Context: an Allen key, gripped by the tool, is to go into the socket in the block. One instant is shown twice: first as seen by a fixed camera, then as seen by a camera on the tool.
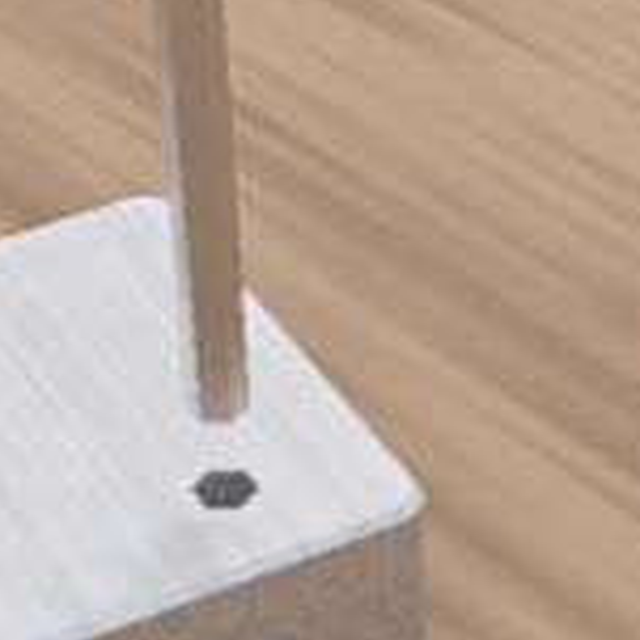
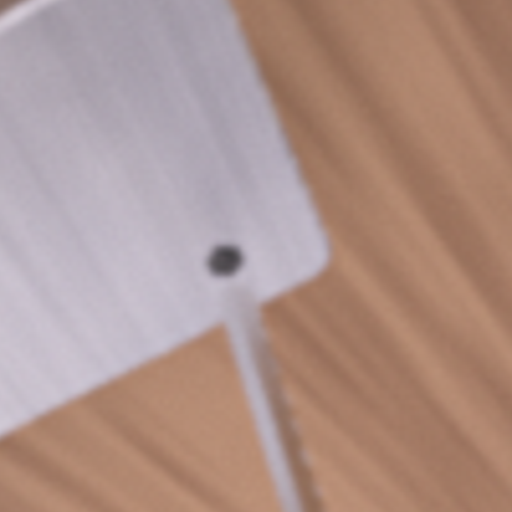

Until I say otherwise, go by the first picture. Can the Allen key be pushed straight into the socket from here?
Yes. It's lined up and straight, so guide it straight in.
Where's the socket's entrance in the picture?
[225, 488]
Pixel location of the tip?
[218, 408]
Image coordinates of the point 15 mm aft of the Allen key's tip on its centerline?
[204, 225]
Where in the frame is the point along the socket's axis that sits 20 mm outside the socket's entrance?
[208, 249]
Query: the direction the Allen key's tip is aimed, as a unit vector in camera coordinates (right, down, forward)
[0.03, 0.77, 0.64]
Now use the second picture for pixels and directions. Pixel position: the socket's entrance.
[225, 261]
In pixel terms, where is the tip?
[236, 297]
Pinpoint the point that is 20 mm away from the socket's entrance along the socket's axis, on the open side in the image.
[261, 371]
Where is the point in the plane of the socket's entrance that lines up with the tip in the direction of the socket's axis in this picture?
[224, 261]
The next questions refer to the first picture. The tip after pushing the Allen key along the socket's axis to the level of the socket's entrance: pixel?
[224, 488]
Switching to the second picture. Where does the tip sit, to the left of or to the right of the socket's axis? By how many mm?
0 mm
